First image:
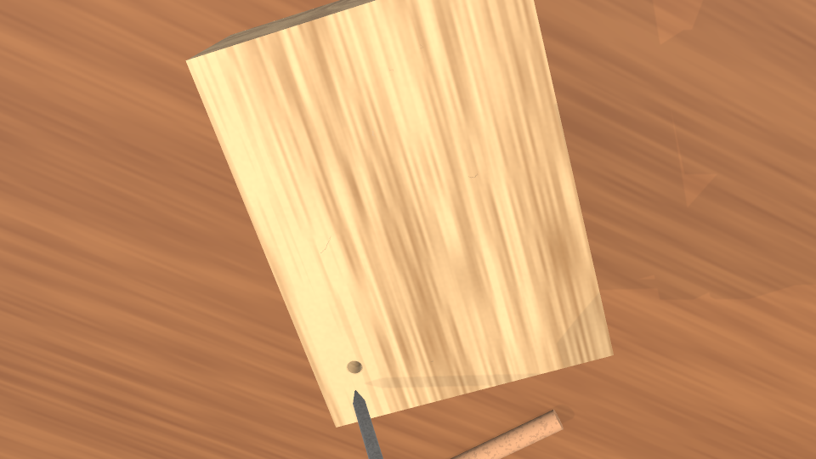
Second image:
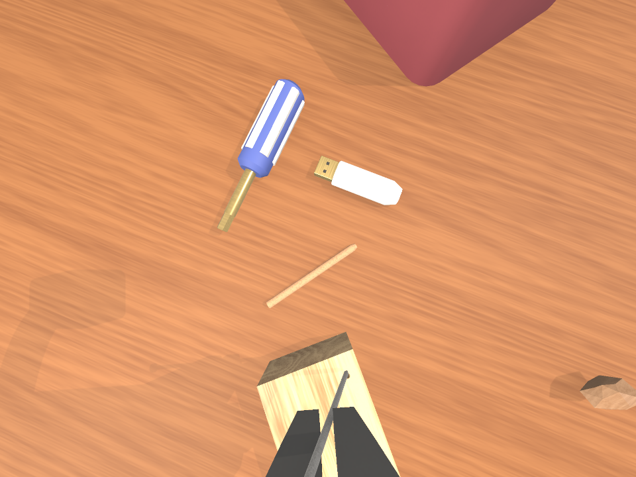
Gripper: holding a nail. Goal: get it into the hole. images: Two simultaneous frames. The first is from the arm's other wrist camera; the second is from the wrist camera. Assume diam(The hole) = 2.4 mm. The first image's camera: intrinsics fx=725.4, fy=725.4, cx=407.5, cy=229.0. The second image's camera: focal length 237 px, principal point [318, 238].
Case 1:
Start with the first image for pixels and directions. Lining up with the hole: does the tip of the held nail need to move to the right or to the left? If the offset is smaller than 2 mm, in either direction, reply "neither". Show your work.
Leading end at [355, 391], hole at [354, 367]
Gap along the axis ≈ 1.9 mm
Pushed straight in, it lands at [356, 384]
Its miss has a component of 3.1 px to the right
Scale that way ≈ 6.11 px/mm
Offset = 3.1 / 6.11 = 0.5 mm
Final answer: neither
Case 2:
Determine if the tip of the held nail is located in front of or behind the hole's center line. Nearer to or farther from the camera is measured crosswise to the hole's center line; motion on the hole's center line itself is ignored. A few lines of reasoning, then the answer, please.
The first image: leading end at [355, 391], hole at [354, 367]
The second image: leading end at [347, 370], hole at [347, 376]
Let g be the gap along the axis, d the offset away from the first image's camera, and s the offset to the right in the first image
s ≈ 0.5 mm
In the first image it looks 3.7 mm out along the axis: 0.54 g + 0.84 d = 3.7
In the second image it looks -2.1 mm out along the axis: 0.41 g - 0.87 d - 0.26 s = -2.1
Solving: g = 1.9 mm, d = 3.2 mm
Final answer: Behind
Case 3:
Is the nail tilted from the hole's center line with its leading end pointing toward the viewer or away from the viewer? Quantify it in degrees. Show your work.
Leading end at [355, 391]
10 mm back along its center line: [367, 432]
If it were straight, that would be at [351, 429]
The difference has a component of 2.5 px away from the viewer
At about 5.51 px/mm, that's 2.5 / 5.51 = 0.5 mm
Its rear end leans asin(0.5 / 10) = 3° that way, so its leading end points toward the viewer
Final answer: Toward, 3°
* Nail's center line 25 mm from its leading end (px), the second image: [337, 396]
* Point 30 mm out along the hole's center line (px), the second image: [357, 417]
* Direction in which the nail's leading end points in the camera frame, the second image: [0.25, 0.16, 0.95]
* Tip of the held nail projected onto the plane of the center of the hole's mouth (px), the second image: [346, 368]
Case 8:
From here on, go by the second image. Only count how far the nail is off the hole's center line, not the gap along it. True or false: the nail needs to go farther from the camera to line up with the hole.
True
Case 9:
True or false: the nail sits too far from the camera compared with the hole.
False
